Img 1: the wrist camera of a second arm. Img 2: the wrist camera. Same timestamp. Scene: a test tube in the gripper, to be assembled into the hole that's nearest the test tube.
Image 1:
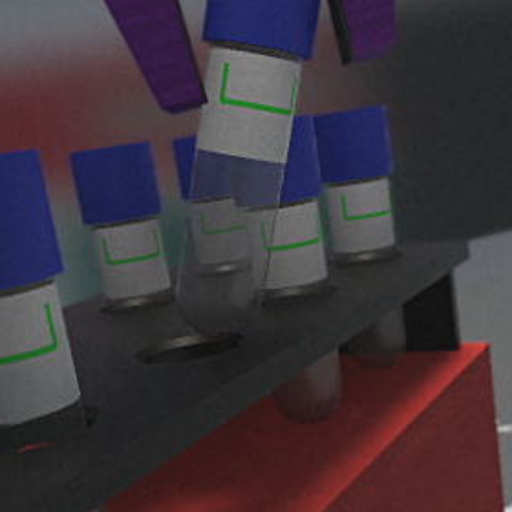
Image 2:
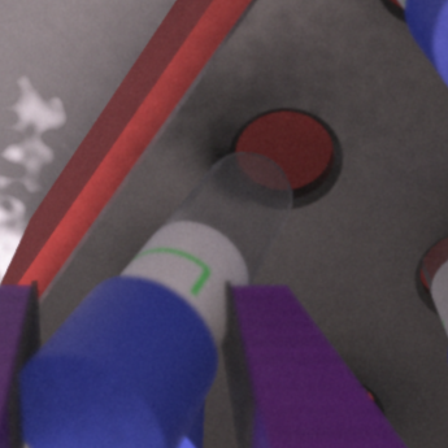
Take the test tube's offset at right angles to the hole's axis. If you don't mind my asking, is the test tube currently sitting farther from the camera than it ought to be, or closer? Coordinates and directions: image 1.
farther

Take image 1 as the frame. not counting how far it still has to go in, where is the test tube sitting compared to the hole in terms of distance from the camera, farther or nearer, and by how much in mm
farther, 3.0 mm

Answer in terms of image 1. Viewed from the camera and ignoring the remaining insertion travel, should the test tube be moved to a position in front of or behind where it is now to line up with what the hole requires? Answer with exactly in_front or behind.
in_front

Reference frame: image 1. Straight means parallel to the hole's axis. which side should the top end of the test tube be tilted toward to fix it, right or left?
left

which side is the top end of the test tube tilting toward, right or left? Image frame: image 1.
right

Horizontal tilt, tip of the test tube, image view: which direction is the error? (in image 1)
Left

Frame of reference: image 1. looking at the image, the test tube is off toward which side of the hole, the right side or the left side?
the right side

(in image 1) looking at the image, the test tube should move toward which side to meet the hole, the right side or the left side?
the left side

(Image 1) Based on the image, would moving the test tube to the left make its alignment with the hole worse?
No
